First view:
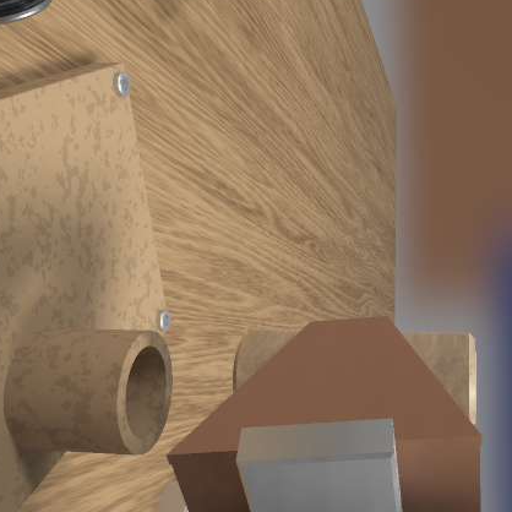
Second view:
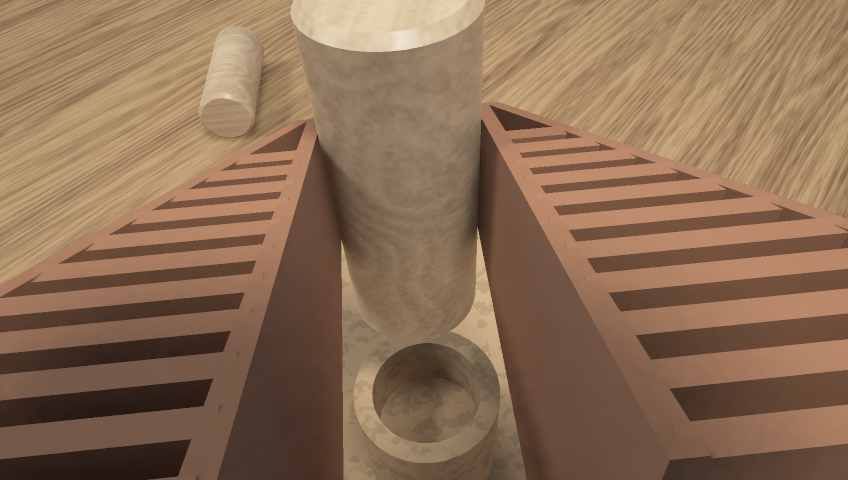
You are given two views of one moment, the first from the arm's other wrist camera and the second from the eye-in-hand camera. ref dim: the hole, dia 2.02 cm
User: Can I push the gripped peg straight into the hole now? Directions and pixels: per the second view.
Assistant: Not yet. Shift the gripped peg 6 mm nearer to the camera. Then guide it straight in.
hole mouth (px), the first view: (147, 391)
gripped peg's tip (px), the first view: (245, 373)
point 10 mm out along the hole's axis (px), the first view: (189, 393)
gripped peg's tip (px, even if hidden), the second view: (415, 293)
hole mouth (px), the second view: (426, 389)
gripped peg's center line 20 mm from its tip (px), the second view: (407, 208)
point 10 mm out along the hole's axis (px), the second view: (424, 362)
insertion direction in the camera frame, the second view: [0.04, 0.67, 0.74]
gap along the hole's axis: 21 mm
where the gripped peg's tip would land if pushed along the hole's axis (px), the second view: (421, 360)
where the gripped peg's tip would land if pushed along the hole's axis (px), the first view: (156, 370)
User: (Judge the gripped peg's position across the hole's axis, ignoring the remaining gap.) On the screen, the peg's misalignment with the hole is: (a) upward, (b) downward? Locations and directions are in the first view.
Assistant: (a) upward
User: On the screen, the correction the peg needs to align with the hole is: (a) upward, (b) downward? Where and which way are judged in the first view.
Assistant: (b) downward
